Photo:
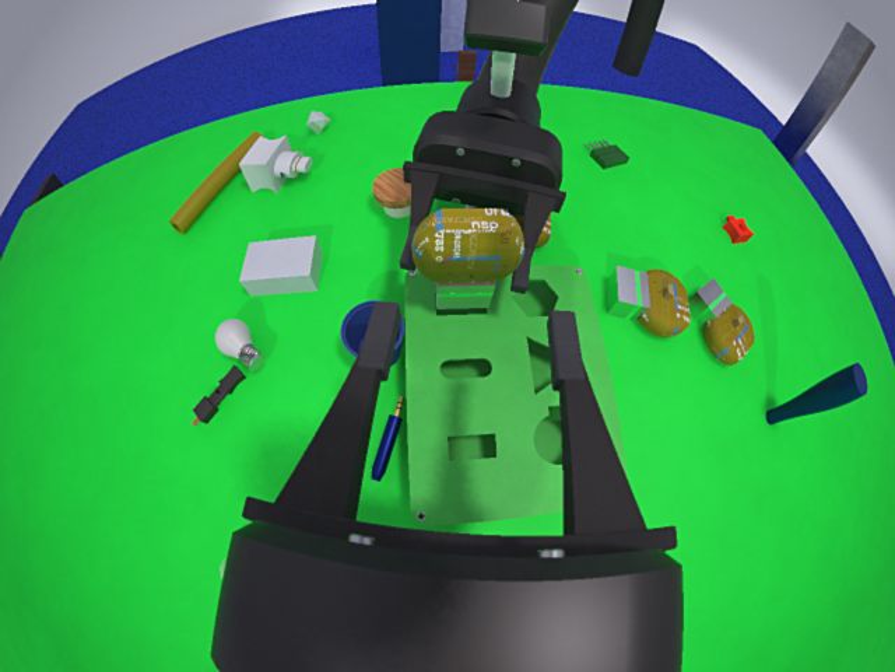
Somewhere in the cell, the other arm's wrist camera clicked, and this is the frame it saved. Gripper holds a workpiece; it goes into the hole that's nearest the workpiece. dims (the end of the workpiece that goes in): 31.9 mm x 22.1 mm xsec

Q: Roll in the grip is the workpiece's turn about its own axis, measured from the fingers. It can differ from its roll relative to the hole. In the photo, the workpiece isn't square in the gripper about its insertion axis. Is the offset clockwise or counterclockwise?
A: Counterclockwise

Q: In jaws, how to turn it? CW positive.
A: +15°
